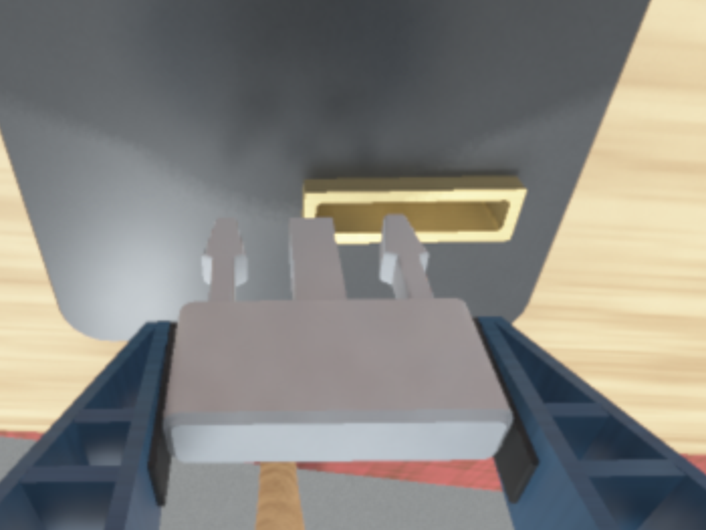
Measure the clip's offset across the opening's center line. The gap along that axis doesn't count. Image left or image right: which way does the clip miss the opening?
Image left

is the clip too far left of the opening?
yes

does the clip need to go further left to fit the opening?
no

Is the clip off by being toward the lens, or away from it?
Toward the lens, 9.4 mm.

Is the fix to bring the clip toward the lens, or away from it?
Away from the lens, 9.4 mm.
